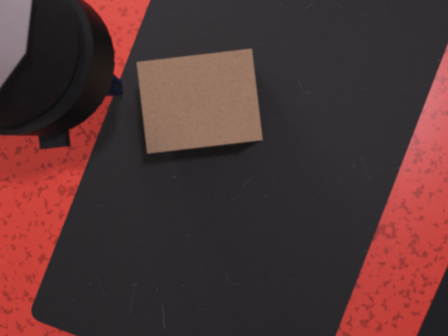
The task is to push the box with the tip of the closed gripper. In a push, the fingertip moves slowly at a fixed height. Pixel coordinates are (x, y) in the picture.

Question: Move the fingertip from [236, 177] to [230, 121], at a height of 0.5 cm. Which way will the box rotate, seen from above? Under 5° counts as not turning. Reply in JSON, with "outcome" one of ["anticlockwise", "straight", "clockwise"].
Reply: {"outcome": "anticlockwise"}
